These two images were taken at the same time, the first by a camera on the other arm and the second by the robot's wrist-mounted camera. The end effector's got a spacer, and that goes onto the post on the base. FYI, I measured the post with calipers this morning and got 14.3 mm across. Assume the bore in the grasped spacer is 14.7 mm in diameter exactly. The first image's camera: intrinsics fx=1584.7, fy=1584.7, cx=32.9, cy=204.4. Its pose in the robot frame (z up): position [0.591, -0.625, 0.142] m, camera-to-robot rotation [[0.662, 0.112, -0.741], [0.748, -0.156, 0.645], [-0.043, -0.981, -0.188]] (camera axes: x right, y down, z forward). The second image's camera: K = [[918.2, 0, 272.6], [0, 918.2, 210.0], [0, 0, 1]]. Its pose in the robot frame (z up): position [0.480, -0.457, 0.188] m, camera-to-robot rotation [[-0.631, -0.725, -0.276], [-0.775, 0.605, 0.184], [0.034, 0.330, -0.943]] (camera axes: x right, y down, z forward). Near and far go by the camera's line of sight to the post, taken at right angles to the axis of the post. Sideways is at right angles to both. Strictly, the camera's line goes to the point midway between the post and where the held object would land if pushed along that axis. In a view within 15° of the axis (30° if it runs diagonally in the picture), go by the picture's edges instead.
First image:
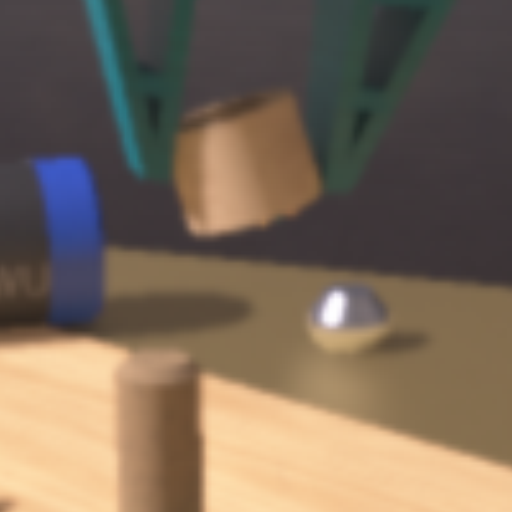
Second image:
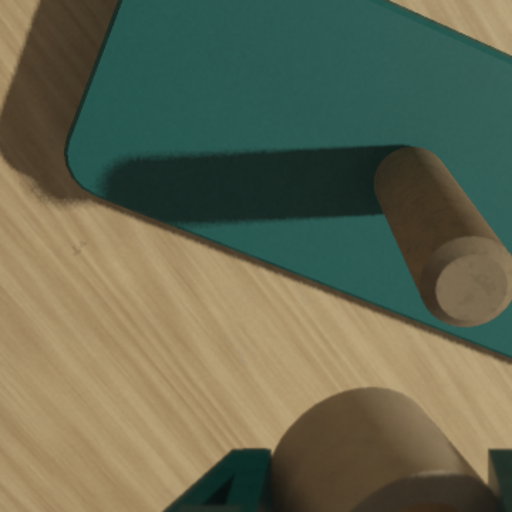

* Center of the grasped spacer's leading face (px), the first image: (256, 209)
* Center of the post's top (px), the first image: (157, 358)
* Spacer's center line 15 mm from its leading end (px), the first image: (229, 125)
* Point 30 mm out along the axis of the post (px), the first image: (151, 175)
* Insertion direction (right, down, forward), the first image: [0.04, 0.98, 0.19]
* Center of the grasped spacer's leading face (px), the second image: (351, 465)
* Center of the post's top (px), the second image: (471, 288)
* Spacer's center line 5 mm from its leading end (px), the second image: (367, 489)
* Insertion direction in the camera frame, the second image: [-0.03, -0.33, 0.94]
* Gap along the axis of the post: 20.7 mm
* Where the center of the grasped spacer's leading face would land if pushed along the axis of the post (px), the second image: (335, 382)
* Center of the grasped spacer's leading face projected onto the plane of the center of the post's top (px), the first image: (258, 328)
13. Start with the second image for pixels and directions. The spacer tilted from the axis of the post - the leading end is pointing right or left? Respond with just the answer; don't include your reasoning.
Left
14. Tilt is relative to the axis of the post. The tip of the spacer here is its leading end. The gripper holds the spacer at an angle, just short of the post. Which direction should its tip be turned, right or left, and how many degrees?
Right, 14 degrees
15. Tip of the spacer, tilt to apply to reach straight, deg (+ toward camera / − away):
-7°
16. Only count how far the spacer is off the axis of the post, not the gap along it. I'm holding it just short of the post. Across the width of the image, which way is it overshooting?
To the left.
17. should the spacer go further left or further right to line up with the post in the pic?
further right
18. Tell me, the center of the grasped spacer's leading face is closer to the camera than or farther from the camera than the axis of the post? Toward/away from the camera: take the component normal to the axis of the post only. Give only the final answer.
Farther
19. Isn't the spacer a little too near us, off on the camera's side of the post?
No
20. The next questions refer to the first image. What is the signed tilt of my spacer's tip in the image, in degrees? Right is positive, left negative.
16°
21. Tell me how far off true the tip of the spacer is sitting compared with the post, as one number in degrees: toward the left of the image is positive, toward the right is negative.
-16°
